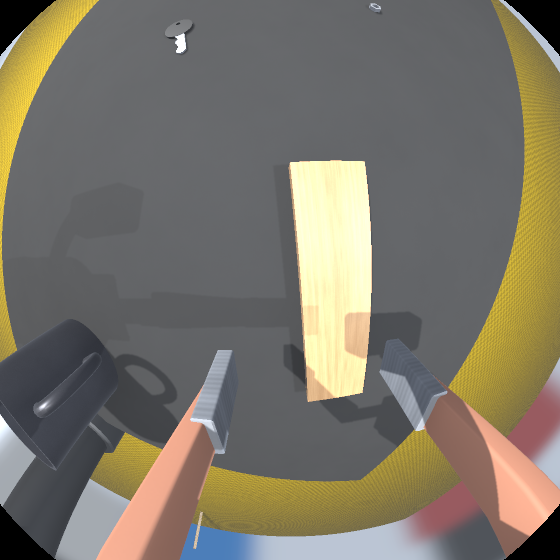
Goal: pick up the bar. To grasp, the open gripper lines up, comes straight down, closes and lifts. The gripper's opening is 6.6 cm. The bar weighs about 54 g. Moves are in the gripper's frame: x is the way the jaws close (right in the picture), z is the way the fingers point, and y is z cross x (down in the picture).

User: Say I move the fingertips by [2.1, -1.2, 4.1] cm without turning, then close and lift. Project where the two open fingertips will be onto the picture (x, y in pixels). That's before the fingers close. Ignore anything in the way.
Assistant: [281, 306] and [387, 300]

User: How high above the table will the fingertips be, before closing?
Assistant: 1.5 cm

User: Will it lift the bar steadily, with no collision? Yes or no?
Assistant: No

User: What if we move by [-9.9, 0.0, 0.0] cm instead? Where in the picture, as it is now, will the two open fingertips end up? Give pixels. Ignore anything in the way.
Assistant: [80, 350] and [169, 363]

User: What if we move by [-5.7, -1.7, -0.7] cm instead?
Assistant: [111, 336] and [252, 342]
